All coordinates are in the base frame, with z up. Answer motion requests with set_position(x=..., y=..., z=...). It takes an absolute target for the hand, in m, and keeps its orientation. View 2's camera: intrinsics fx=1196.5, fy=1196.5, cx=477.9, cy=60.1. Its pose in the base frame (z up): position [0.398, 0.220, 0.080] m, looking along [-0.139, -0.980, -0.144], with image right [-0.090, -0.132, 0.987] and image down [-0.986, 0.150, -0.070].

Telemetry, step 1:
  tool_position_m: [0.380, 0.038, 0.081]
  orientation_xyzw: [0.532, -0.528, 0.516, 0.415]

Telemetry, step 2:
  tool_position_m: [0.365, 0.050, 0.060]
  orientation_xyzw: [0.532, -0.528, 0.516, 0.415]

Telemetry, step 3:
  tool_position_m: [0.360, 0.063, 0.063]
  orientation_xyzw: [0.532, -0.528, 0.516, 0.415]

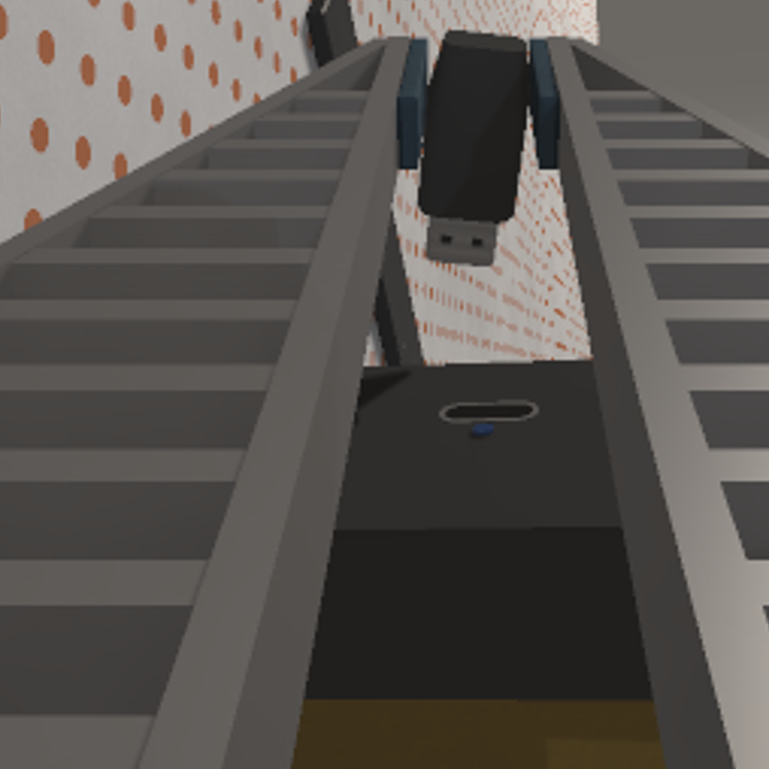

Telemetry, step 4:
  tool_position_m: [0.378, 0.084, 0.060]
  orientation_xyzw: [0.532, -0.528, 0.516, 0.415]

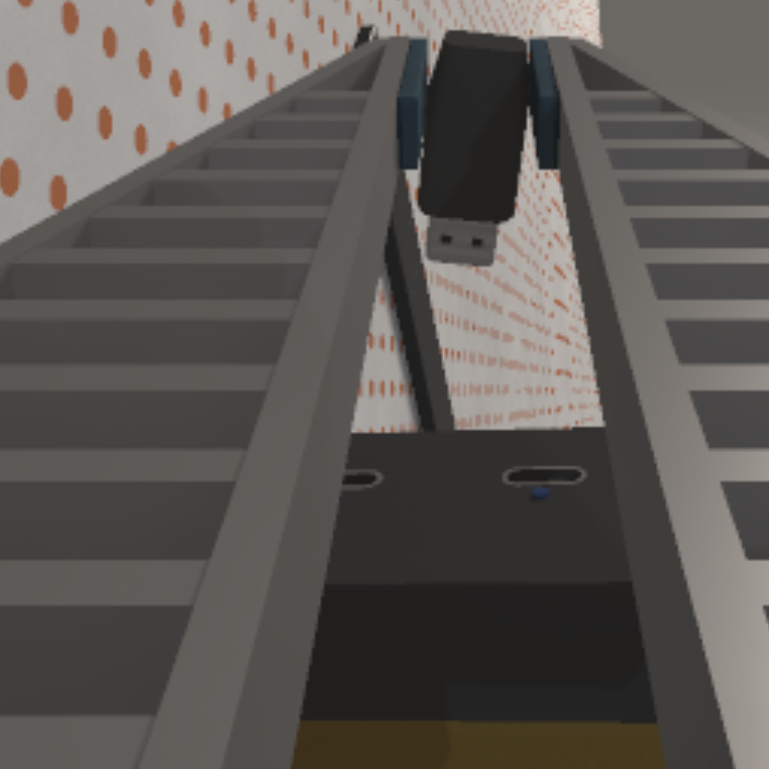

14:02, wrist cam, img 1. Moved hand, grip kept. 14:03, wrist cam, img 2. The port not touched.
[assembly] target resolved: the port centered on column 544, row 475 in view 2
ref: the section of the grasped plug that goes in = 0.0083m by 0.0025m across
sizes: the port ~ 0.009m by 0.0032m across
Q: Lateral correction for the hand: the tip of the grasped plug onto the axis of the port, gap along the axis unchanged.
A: set_position(x=0.378, y=0.086, z=0.068)
